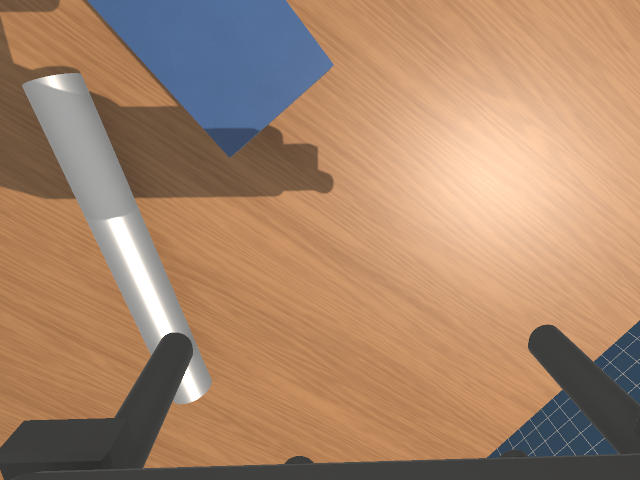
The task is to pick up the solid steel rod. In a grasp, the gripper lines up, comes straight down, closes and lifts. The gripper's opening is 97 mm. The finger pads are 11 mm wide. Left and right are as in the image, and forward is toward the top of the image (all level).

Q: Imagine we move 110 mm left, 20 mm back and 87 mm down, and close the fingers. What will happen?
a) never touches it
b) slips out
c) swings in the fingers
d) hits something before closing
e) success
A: a

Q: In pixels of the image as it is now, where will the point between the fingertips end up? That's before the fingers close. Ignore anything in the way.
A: (121, 278)

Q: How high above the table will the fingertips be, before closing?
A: 28 mm
